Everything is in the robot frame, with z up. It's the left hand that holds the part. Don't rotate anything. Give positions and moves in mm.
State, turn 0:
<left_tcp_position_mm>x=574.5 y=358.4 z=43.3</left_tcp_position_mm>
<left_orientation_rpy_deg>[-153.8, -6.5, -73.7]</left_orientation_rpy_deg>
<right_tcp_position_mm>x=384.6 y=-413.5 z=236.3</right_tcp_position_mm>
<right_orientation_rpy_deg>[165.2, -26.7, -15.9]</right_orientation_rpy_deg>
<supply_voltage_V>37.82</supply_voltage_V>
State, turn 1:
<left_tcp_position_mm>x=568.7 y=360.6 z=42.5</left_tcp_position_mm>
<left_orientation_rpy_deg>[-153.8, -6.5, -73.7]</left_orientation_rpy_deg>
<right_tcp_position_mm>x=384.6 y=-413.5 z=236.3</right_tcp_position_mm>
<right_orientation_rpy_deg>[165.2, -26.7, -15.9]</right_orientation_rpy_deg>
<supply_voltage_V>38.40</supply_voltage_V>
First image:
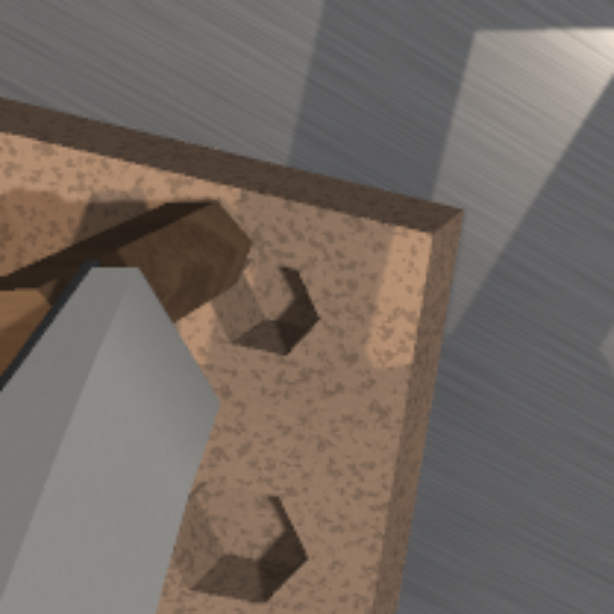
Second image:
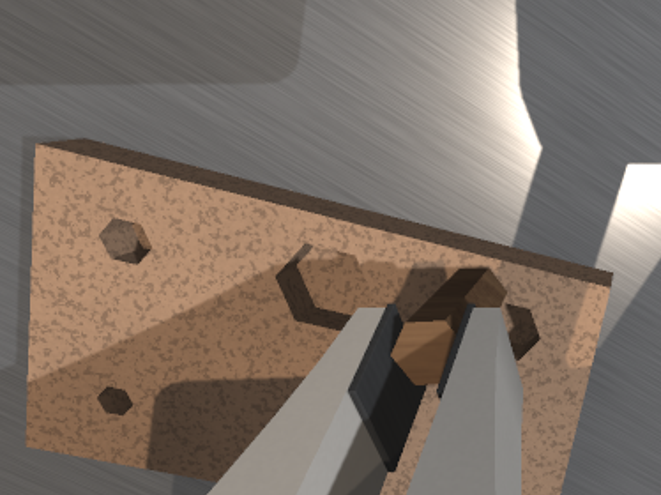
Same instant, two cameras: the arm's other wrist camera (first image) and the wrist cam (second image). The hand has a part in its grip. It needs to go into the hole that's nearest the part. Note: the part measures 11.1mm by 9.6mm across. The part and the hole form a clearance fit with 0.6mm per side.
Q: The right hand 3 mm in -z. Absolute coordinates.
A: x=384.6 y=-413.5 z=233.3

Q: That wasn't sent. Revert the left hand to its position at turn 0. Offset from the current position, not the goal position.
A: x=5.8 y=-2.2 z=0.8

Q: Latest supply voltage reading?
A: 38.40 V
